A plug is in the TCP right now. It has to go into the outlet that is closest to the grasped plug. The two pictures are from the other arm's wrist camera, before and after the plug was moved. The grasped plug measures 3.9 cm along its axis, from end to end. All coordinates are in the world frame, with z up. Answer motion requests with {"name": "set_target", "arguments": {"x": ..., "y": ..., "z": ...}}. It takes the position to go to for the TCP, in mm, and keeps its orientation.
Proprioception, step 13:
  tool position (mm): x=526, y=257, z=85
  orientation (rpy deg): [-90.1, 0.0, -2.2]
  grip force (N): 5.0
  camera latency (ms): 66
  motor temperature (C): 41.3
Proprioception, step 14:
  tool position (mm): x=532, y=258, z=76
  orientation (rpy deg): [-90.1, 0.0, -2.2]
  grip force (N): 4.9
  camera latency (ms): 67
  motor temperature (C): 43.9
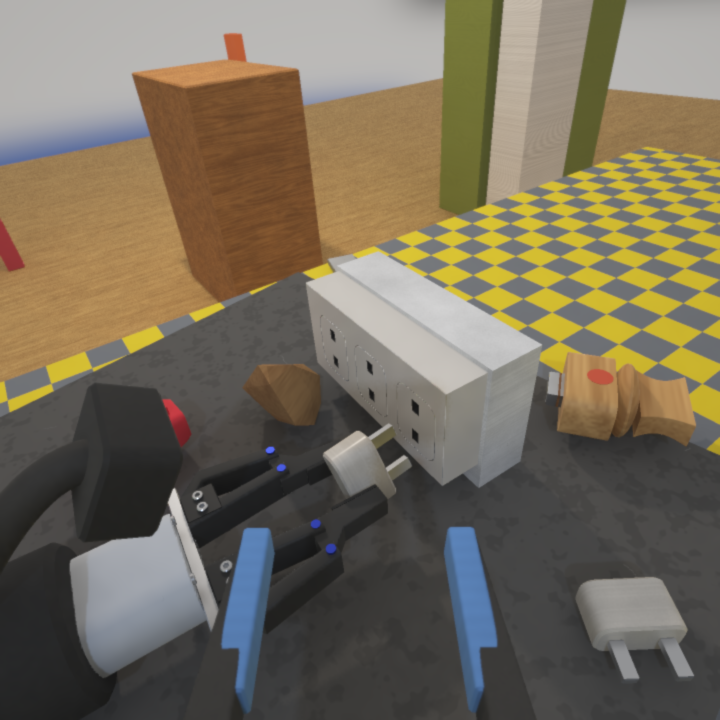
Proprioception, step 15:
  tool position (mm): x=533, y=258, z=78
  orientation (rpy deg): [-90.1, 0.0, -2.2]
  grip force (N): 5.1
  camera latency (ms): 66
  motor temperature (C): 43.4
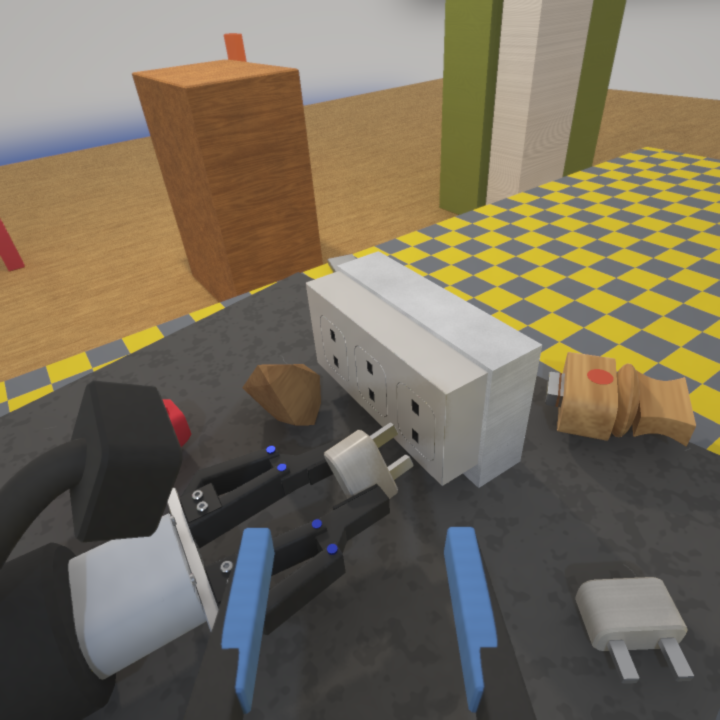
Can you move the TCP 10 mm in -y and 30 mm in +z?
{"name": "set_target", "arguments": {"x": 533, "y": 248, "z": 108}}
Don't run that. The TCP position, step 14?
x=532, y=258, z=76
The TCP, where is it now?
x=533, y=258, z=78
